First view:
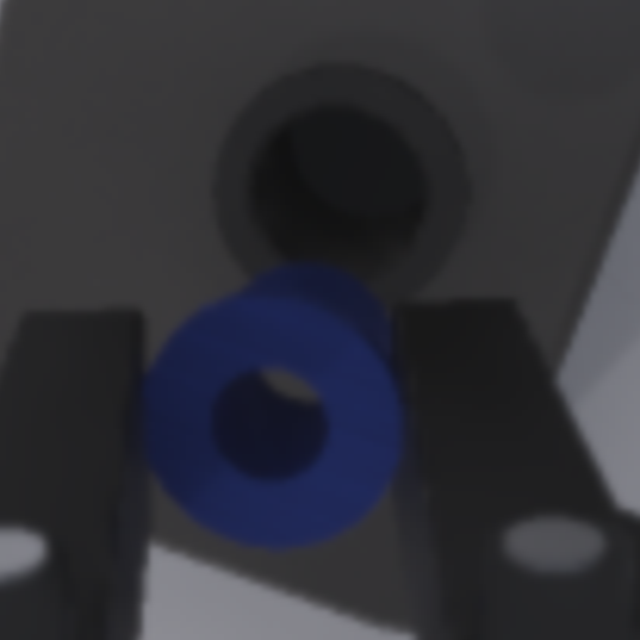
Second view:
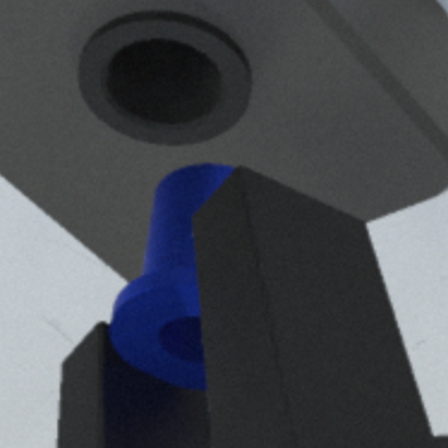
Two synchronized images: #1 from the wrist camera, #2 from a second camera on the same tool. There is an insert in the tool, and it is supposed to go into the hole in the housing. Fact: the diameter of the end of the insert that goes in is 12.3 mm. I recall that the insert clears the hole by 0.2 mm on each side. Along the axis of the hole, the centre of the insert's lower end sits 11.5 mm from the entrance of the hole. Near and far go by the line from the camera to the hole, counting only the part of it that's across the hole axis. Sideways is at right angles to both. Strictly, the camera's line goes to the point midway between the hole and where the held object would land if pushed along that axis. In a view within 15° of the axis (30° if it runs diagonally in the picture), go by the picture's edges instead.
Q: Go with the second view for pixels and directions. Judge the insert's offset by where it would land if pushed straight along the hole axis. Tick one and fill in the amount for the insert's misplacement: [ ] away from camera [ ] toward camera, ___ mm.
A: Away from camera, 4 mm
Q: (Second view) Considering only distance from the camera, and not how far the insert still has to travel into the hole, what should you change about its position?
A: Move it closer to the camera
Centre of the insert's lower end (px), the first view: (307, 348)
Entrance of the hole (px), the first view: (337, 195)
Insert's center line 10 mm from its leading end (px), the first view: (285, 393)
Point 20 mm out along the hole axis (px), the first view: (296, 267)
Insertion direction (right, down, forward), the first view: [0.21, -0.32, 0.92]
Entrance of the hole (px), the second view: (163, 86)
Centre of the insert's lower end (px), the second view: (214, 204)
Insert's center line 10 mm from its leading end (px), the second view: (205, 283)
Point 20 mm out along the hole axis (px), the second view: (138, 232)
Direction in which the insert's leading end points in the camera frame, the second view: [0.14, -0.68, 0.72]
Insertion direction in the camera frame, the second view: [0.14, -0.68, 0.72]
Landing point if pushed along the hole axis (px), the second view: (223, 123)
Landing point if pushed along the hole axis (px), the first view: (330, 303)
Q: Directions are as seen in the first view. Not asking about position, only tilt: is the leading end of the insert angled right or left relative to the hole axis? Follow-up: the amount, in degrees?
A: 0 degrees
